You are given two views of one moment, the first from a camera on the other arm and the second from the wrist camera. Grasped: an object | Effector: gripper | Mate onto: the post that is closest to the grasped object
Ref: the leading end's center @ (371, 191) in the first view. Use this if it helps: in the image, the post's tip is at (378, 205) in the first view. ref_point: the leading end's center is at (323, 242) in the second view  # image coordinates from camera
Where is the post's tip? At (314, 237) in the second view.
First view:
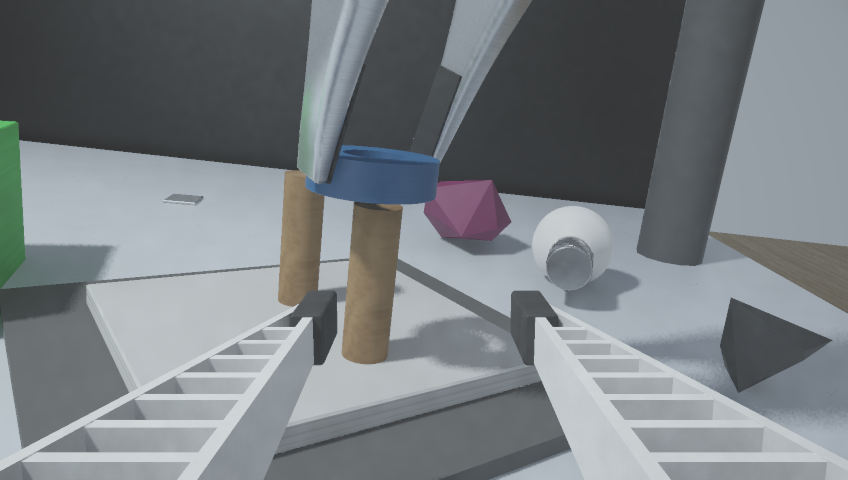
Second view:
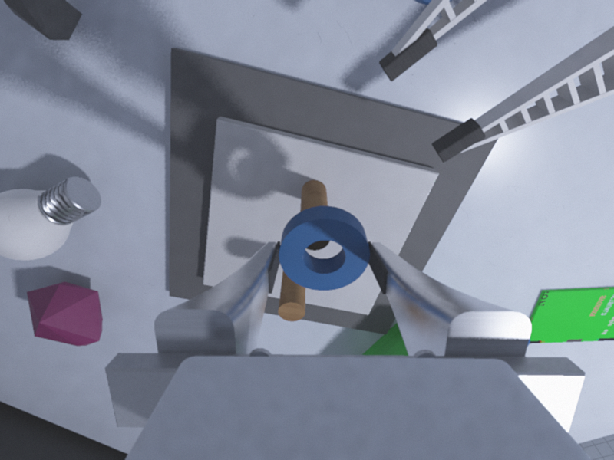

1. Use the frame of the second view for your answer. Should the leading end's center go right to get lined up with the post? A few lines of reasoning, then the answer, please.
Leading end at (323, 242), post at (314, 237)
Gap along the axis ≈ 5.3 mm
Pushed straight on, it lands at (323, 237)
Its miss has a component of 8.6 px right
Scale that way ≈ 1.87 px/mm
Offset = 8.6 / 1.87 = 4.6 mm
So: no

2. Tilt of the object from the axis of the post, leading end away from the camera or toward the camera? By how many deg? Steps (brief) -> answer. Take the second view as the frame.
If it were straight, the object would be seen about 35° from end-on
It's seen about 35° from end-on
Its back end leans 35 - 35 = 0°
So: 0°

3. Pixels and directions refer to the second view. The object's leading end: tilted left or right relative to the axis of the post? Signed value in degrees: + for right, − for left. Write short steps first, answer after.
Leading end at (323, 242)
10 mm back along its center line: (324, 254)
If it were straight, that would be at (324, 254)
The difference has a component of 0.1 px left
At about 2.02 px/mm, that's 0.1 / 2.02 = 0.0 mm
Its back end leans asin(0.0 / 10) = 0° that way
So: 0
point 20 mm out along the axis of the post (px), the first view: (383, 147)
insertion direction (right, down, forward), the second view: [0.02, -0.55, 0.83]
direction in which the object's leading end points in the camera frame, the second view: [0.02, -0.56, 0.83]
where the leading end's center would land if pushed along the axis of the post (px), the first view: (369, 206)

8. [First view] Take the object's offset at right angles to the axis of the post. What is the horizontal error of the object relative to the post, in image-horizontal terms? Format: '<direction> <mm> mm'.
left 2.9 mm
